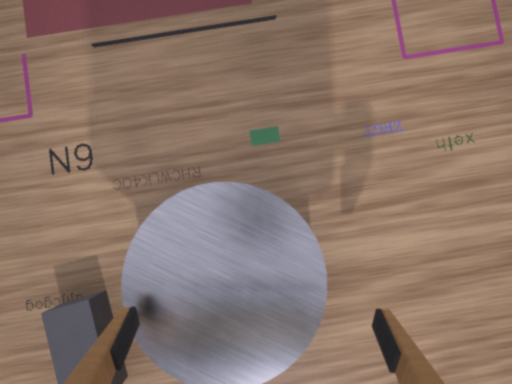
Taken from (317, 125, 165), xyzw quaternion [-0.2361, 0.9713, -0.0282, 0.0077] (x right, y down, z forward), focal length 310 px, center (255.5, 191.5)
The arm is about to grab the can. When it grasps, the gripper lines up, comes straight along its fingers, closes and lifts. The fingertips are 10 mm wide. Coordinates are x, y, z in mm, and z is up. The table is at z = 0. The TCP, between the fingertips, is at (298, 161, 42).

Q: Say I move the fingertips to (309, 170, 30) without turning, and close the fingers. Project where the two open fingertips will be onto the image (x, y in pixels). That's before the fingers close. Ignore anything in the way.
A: (117, 311) and (330, 313)

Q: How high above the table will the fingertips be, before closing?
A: 30 mm

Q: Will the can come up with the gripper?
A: Yes

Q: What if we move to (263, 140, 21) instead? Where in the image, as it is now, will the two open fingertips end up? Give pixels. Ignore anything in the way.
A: (246, 293) and (447, 295)

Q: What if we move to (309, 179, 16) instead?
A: (120, 320) and (313, 321)

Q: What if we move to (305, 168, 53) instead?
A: (100, 333) and (358, 335)
